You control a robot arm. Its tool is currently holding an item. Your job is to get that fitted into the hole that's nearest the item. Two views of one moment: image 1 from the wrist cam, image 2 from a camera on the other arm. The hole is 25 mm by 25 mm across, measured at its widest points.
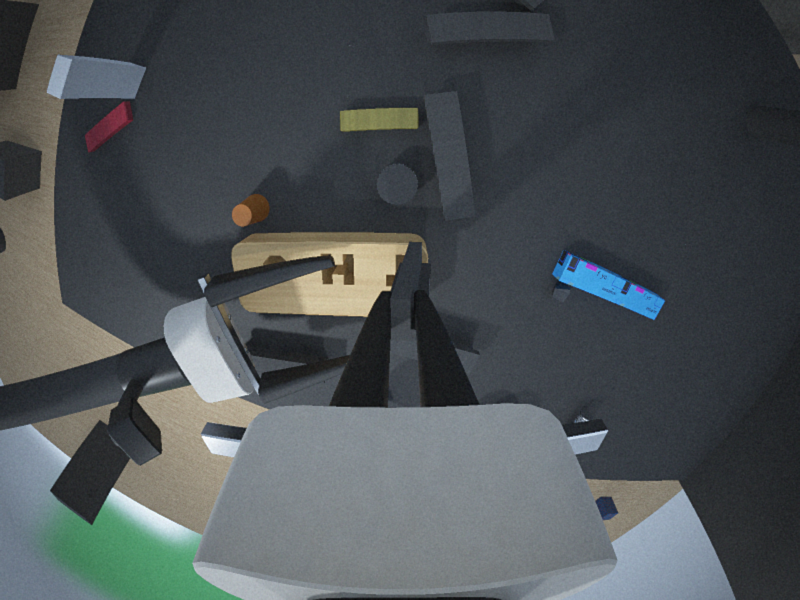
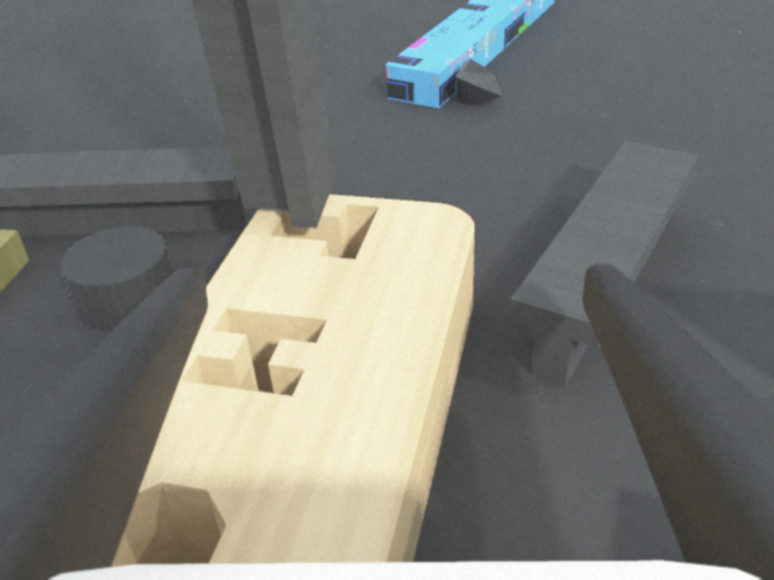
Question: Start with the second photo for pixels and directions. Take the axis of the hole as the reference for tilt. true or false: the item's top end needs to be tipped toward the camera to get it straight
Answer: false

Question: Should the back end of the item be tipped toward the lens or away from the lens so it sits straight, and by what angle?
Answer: Away from the lens, 6.2°

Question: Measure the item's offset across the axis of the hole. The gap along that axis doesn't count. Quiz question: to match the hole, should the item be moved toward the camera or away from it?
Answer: Toward it

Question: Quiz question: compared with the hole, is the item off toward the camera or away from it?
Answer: Away from it

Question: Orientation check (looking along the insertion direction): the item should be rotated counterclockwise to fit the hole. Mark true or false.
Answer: False

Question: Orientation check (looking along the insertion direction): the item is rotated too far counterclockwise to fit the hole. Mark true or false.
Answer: True

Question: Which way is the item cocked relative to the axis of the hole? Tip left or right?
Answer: right

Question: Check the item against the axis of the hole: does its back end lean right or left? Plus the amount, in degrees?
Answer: left, 2.2 deg

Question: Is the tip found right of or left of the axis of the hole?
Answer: left
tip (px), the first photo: (415, 256)
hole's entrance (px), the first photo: (403, 271)
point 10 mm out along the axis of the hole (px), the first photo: (403, 276)
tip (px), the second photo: (287, 199)
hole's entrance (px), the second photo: (322, 227)
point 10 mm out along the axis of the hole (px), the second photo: (318, 195)
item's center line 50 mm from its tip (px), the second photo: (252, 25)
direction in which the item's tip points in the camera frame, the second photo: [0.07, 0.71, 0.70]
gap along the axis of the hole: 2.6 mm
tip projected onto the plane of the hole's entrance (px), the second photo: (288, 207)
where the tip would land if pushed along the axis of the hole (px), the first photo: (415, 255)

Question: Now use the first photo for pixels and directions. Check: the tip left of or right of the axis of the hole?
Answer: right

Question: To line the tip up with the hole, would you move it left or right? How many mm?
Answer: left, 9.3 mm

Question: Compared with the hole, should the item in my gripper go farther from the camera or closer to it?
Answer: It should go farther from the camera.
